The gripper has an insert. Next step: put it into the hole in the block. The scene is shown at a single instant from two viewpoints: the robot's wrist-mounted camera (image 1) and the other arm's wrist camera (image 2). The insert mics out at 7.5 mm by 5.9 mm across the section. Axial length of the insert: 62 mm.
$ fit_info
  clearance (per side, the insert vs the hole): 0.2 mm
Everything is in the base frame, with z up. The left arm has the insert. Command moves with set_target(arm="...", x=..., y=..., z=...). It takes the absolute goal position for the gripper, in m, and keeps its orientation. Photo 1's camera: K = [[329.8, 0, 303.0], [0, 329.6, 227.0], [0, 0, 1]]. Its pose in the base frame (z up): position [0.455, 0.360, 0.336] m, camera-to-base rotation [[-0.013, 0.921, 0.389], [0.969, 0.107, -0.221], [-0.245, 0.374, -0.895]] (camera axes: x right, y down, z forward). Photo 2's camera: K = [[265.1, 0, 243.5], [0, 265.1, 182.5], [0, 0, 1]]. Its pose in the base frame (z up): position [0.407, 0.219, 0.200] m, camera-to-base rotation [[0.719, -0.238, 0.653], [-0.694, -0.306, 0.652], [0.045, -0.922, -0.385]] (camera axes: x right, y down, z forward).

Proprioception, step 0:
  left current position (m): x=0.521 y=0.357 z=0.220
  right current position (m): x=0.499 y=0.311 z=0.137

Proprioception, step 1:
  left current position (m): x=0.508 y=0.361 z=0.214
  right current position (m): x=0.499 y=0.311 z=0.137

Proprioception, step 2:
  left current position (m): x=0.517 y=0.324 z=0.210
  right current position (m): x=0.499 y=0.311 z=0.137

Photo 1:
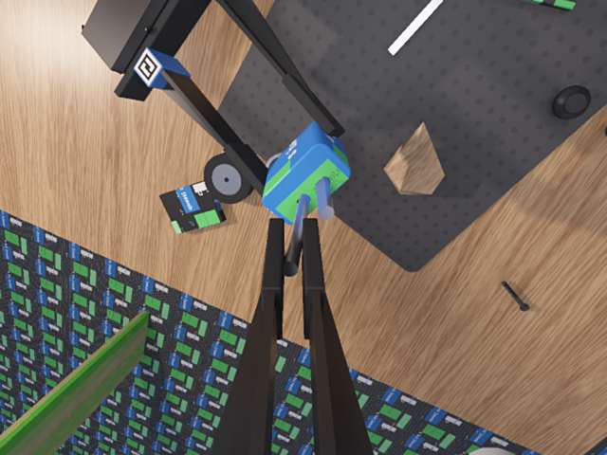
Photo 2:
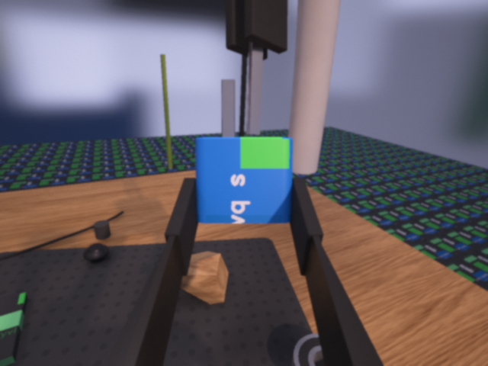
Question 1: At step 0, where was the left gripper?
x=0.521 y=0.357 z=0.220
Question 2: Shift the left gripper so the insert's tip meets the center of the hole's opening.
set_target(arm="left", x=0.518, y=0.323, z=0.207)
